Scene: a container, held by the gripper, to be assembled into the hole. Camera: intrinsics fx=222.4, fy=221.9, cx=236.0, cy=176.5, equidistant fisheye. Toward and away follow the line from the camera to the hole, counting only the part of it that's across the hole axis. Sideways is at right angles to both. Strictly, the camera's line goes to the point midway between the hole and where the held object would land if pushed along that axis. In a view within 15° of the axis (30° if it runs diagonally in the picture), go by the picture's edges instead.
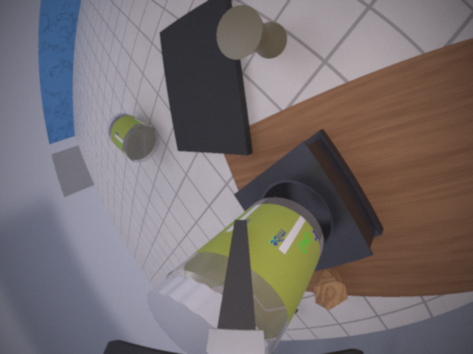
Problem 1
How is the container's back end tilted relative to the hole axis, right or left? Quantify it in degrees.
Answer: 6° right

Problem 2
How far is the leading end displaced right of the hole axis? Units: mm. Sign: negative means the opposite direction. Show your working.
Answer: Leading end at (281, 236), hole at (293, 219)
Gap along the axis ≈ 23.5 mm
Pushed straight in, it lands at (296, 220)
Its miss has a component of 3.0 px right
Scale that way ≈ 1.23 px/mm
Offset = 3.0 / 1.23 = 2.4 mm
Answer: 2.4

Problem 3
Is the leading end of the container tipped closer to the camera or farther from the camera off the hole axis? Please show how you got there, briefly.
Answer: If it were straight, the container would be seen about 46° from end-on
It's seen about 39° from end-on
Its back end leans 46 - 39 = 7° closer to the camera, so its leading end points farther from the camera
Answer: Farther
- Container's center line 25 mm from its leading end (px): (267, 255)
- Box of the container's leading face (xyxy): [246, 199, 320, 267]
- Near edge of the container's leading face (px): (306, 210)
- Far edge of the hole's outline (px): (274, 238)
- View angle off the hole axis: 41°
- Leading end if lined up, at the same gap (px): (278, 234)
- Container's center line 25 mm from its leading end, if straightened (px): (261, 255)
